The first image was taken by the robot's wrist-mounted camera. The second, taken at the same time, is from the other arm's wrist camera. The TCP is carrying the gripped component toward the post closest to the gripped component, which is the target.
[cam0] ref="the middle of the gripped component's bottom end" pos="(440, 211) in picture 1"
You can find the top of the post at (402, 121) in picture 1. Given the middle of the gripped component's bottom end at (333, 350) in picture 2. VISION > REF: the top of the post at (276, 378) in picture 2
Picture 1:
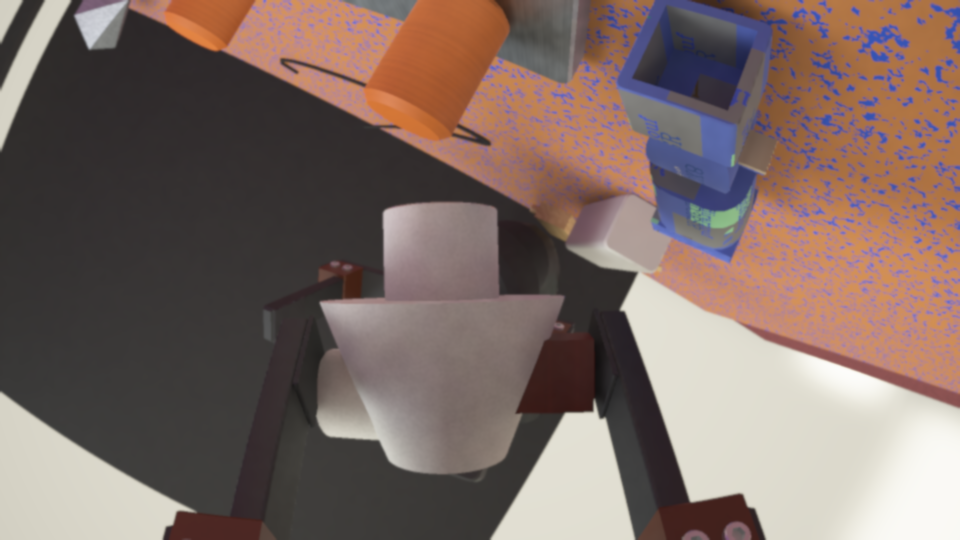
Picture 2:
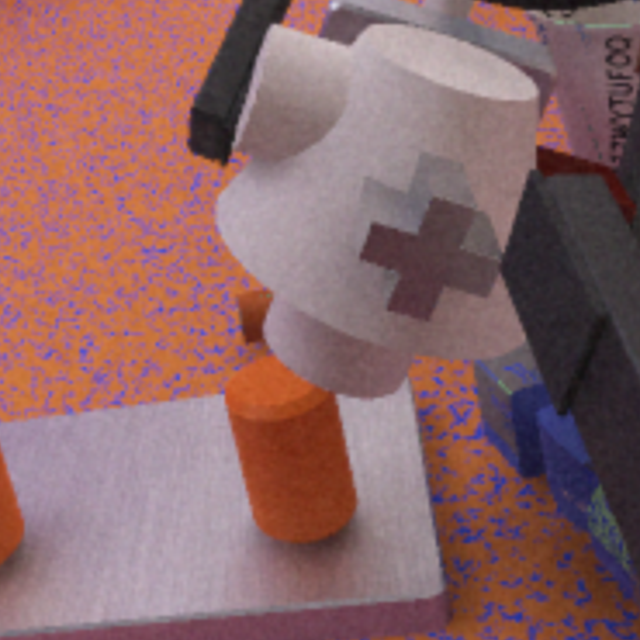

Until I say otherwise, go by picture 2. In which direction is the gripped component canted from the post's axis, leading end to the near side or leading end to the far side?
far side
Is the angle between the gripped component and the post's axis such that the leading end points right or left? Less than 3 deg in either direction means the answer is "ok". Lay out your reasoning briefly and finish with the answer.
Leading end at (333, 350)
50 mm back along its center line: (430, 109)
If it were straight, that would be at (282, 97)
The difference has a component of 141.0 px right
At about 5.97 px/mm, that's 141.0 / 5.97 = 23.6 mm
Its tail end leans asin(23.6 / 50) = 28° that way, so its leading end points left
Final answer: left
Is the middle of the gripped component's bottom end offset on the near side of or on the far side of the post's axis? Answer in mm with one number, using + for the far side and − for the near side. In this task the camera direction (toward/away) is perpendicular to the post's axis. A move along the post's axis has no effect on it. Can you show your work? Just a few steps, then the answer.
Picture 2: leading end at (333, 350), post at (276, 378)
Picture 1: leading end at (440, 211), post at (402, 121)
Let g be the gap along the axis, d the offset away from picture 2's camera, and s the offset to the right in picture 2
s ≈ 12.0 mm
In picture 2 it looks 2.8 mm out along the axis: 0.84 g + 0.53 d - 0.02 s = 2.8
In picture 1 it looks 14.6 mm out along the axis: 0.98 g - 0.15 d - 0.09 s = 14.6
Solving: g = 13.6 mm, d = -15.8 mm
Final answer: -15.8
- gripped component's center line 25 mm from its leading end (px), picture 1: (442, 315)
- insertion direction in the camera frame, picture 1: [0.46, -0.89, -0.01]
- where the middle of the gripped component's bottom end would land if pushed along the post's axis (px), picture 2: (346, 412)
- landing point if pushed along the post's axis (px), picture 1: (466, 162)
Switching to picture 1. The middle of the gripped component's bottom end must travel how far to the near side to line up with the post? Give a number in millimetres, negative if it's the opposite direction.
9.1
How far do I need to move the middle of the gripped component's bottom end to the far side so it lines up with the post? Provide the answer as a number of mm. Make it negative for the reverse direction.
-9.1
